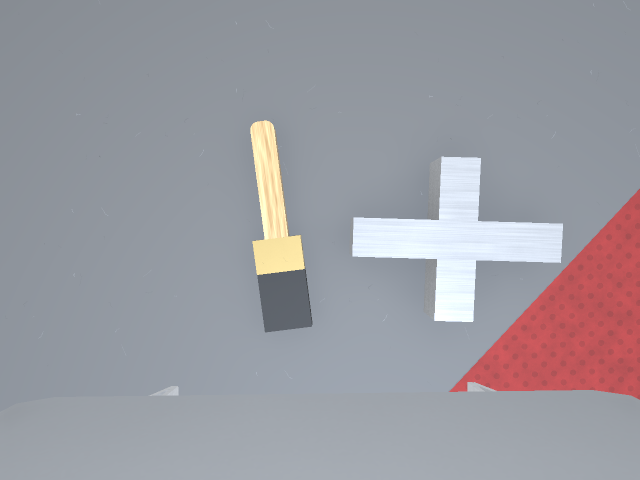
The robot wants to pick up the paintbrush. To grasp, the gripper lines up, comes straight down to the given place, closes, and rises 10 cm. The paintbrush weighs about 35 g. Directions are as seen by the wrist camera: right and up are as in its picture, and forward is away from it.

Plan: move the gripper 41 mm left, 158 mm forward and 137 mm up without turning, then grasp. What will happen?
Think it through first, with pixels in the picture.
Open fingertips: (205, 129) and (330, 127)
Their height above the table: 3 mm
Way in: clear.
The fingers overlap it by 9 mm from their tips.
Width at the pads: 17 mm
Once gripped, the pads press on it head-on.
Weight: about 35 g
Center of mass: (277, 240), 87 mm horizontally from the middle of where it's gripped
The pads can hold that.
Answer: It's held firmly, and lifts cleanly.

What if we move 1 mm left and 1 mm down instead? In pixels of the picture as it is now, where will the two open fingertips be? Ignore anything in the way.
(176, 395) and (465, 391)

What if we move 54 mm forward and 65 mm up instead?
(222, 212) and (421, 209)

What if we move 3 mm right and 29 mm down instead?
(186, 479) and (475, 476)

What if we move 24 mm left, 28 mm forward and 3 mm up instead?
(146, 356) and (380, 352)

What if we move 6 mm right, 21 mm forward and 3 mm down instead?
(215, 378) and (462, 375)

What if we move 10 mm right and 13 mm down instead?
(208, 430) and (498, 426)

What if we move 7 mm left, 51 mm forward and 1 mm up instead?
(205, 344) and (408, 342)

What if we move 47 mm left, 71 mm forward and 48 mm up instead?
(142, 246) and (324, 244)
